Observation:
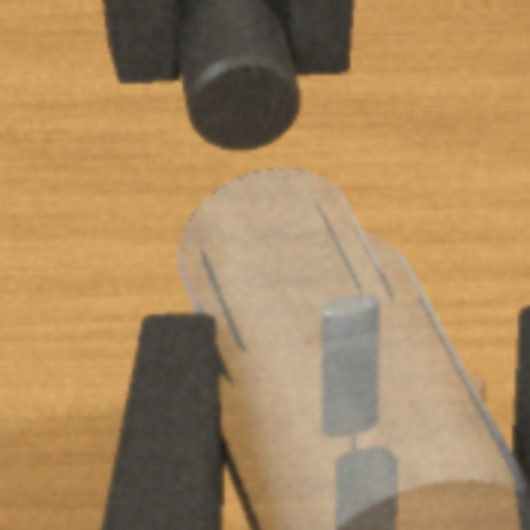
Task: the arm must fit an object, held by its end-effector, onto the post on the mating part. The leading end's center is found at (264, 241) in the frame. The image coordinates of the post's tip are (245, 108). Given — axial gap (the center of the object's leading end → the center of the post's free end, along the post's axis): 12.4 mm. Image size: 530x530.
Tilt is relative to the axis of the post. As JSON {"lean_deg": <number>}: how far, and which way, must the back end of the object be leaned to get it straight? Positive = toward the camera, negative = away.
{"lean_deg": 2.0}

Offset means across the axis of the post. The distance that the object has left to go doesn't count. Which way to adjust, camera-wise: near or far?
Near.

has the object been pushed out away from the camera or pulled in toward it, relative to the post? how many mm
pushed out away from the camera, 4.0 mm

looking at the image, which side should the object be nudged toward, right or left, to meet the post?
right

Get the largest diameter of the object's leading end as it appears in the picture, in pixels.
182

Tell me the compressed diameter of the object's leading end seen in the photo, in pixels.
137

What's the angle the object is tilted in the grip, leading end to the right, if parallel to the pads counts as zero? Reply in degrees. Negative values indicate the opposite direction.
-15.7

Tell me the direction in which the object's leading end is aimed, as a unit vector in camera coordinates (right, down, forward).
[-0.30, -0.55, 0.78]

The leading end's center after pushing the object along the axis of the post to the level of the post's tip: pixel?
(244, 149)

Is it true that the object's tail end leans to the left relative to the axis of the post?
No

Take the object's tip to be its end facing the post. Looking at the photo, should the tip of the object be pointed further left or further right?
It should be pointed further right.

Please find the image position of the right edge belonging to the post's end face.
(294, 97)

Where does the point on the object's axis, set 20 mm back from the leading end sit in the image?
(343, 412)

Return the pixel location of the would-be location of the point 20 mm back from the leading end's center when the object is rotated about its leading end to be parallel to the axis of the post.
(303, 415)
